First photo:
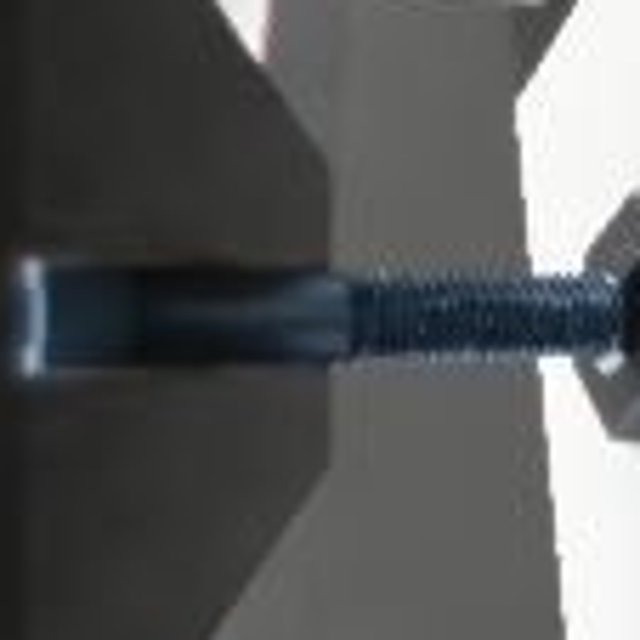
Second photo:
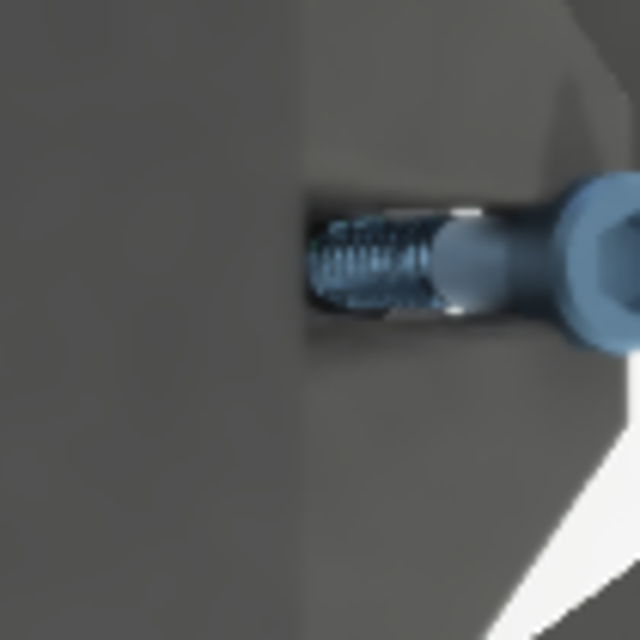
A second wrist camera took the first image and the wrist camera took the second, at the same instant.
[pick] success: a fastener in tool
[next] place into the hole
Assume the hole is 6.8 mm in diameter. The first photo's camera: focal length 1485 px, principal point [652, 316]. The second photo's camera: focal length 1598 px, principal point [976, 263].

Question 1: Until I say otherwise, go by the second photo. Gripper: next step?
Tilt the fastener's back end 6° down in the image, pivoting on its tip. Then push it straight in.
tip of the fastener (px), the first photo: [608, 316]
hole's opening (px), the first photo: [618, 311]
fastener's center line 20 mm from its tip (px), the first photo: [315, 315]
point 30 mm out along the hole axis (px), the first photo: [164, 257]
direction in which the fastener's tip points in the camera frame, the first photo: [0.90, 0.00, 0.43]
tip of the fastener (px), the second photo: [349, 263]
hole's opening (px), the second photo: [345, 267]
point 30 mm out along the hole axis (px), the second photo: [564, 327]
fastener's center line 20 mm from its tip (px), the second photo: [486, 263]
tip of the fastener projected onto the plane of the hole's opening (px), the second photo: [345, 262]
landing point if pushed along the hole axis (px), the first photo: [618, 317]
